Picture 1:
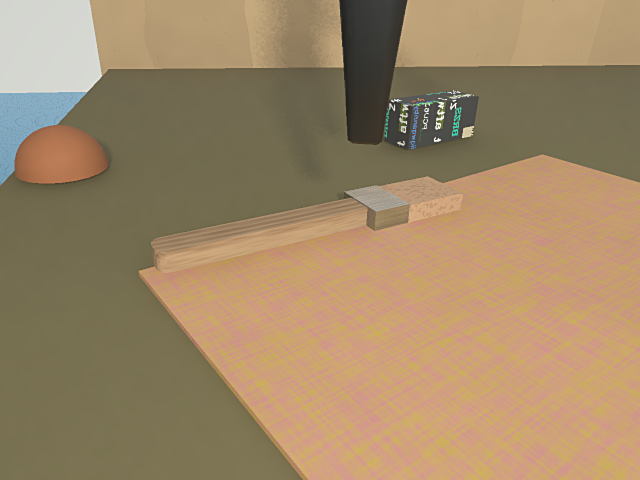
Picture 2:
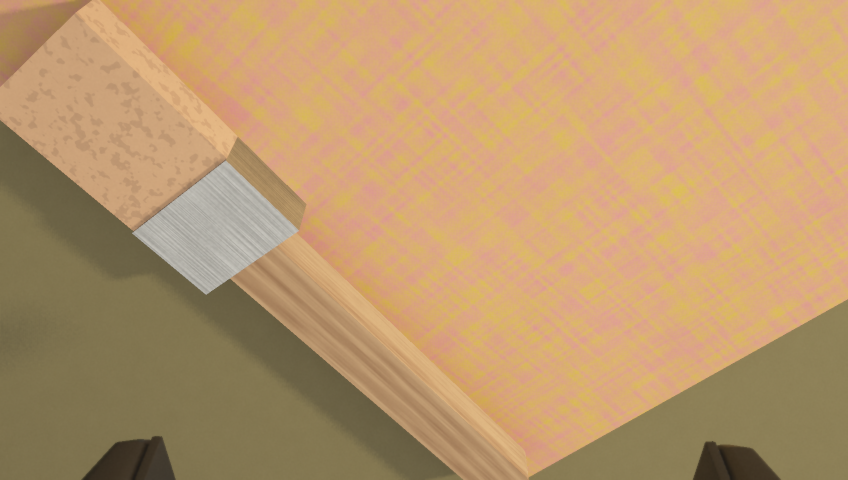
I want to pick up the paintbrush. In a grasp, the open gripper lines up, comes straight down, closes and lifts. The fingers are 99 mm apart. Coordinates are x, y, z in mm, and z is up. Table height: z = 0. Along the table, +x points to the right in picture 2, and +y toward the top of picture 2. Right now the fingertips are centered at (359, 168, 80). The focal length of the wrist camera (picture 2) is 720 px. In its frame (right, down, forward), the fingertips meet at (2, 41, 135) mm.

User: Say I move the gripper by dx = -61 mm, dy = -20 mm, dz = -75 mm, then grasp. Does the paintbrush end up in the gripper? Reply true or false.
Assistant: true
